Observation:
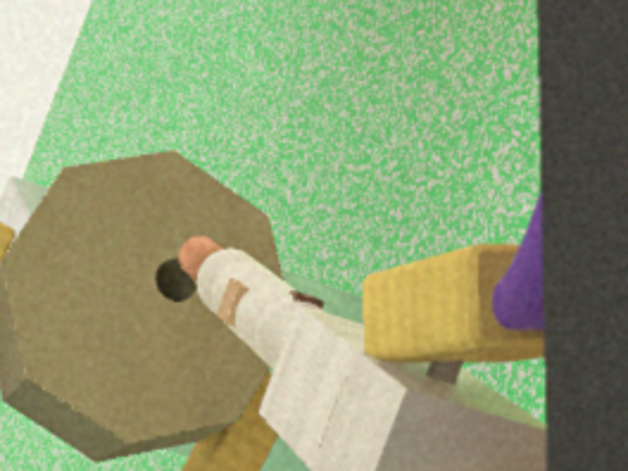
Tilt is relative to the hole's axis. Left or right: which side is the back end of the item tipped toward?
Left
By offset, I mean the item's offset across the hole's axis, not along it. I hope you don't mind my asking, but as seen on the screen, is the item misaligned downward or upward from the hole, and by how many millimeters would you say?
Upward, 0.8 mm
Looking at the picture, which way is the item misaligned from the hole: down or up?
Up
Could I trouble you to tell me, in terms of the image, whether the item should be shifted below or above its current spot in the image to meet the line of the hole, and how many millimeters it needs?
Below, 0.8 mm
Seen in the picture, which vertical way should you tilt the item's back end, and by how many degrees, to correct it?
Up, 26°
